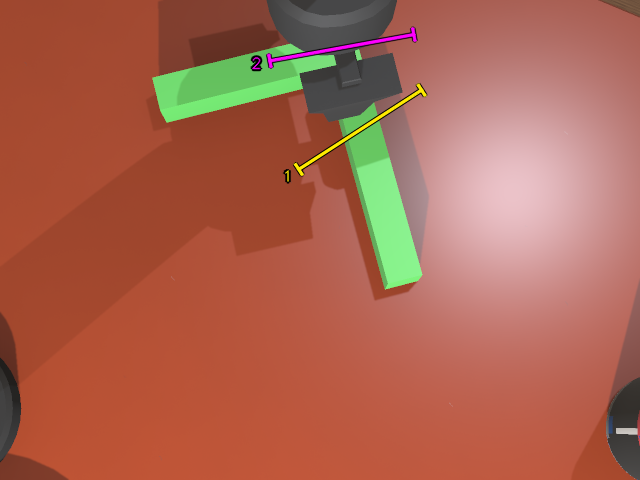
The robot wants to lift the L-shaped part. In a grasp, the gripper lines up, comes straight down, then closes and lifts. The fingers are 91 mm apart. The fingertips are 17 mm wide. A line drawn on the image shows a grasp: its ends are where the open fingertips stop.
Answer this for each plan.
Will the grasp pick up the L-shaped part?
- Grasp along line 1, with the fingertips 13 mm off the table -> Yes.
